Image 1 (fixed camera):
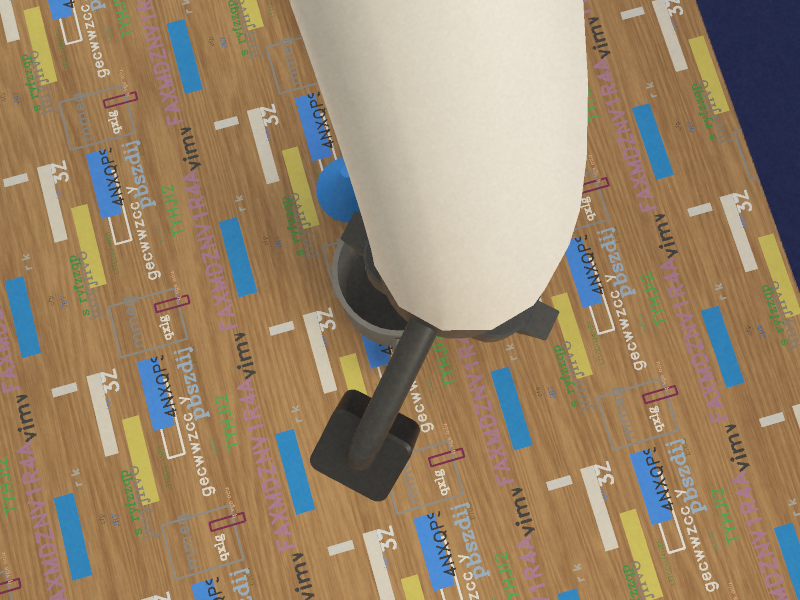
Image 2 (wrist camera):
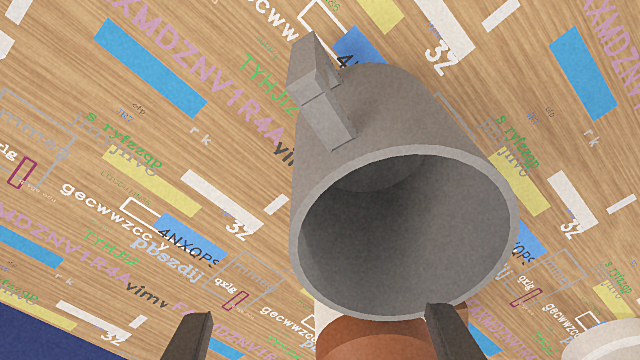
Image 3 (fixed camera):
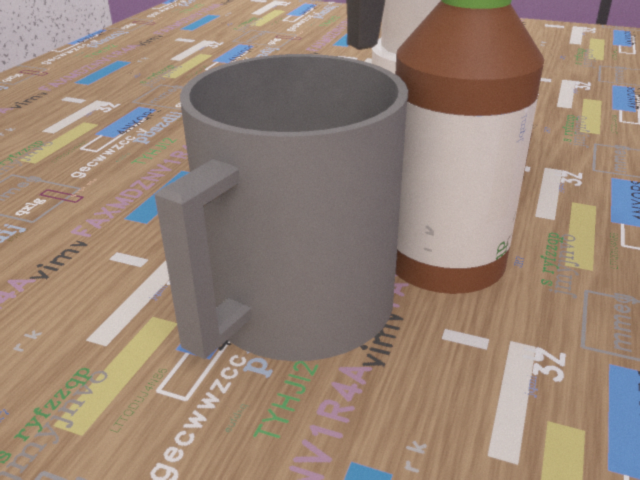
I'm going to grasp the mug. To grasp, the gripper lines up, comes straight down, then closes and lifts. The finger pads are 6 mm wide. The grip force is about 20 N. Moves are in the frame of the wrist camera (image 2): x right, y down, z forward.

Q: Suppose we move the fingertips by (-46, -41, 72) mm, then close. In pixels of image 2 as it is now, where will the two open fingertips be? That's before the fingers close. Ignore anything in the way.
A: (159, 175) and (285, 171)

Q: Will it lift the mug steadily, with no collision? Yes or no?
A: No

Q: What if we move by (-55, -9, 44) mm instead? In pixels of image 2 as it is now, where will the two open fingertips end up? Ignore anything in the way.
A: (108, 254) and (258, 249)

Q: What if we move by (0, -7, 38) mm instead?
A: (241, 263) and (397, 257)

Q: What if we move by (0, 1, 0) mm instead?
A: (212, 322) and (424, 314)

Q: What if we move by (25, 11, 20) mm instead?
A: (304, 328) and (482, 321)

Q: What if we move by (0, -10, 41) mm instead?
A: (242, 253) and (395, 247)

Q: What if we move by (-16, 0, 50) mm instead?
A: (208, 272) and (351, 267)
